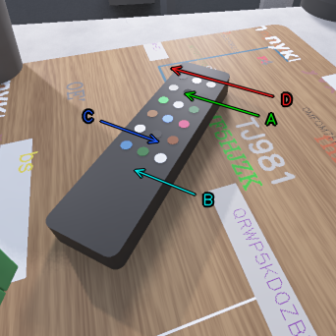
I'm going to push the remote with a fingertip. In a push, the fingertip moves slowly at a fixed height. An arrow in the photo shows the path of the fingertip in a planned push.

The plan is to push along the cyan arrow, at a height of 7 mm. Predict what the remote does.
It slides, and turns clockwise by about 25° (seen from above).
